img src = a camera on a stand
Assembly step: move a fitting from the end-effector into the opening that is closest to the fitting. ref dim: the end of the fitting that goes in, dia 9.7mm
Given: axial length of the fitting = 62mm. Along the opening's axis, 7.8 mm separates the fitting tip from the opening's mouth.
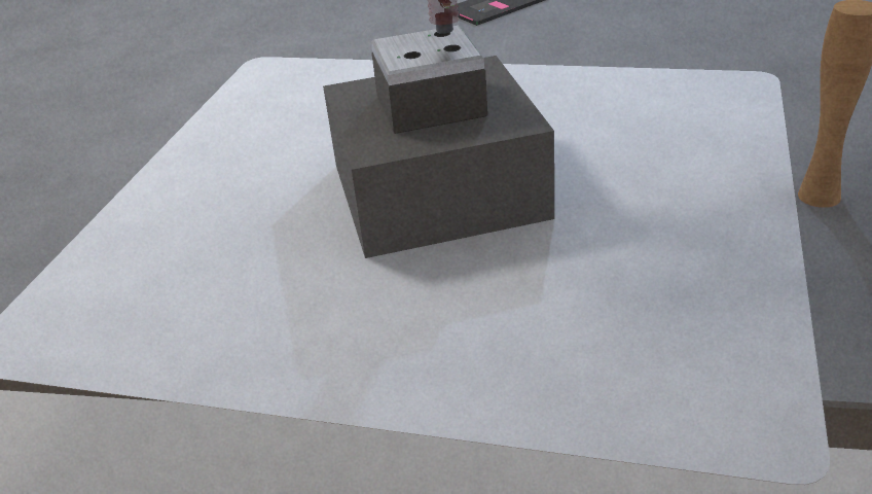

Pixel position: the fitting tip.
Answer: (444, 30)

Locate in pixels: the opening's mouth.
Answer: (452, 48)

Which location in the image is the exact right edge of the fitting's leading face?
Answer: (453, 30)

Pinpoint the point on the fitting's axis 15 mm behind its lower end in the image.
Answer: (442, 4)

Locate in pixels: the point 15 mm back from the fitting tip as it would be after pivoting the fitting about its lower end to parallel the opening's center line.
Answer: (442, 5)

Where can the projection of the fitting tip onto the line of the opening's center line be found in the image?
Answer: (451, 35)

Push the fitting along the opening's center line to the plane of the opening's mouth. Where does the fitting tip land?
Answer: (445, 43)

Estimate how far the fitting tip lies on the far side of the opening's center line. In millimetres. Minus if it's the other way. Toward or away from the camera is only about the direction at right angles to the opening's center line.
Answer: 7

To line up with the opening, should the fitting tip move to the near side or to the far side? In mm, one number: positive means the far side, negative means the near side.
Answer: -7
